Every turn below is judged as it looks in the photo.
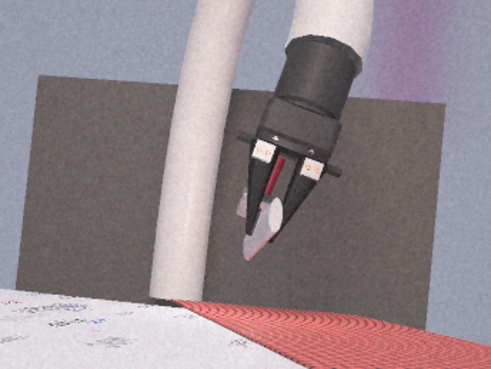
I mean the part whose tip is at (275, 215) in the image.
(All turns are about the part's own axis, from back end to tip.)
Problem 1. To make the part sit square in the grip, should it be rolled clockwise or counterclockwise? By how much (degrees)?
15 degrees clockwise
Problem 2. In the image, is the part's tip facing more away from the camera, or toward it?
Toward
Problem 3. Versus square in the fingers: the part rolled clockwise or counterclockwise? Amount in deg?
15 degrees counterclockwise
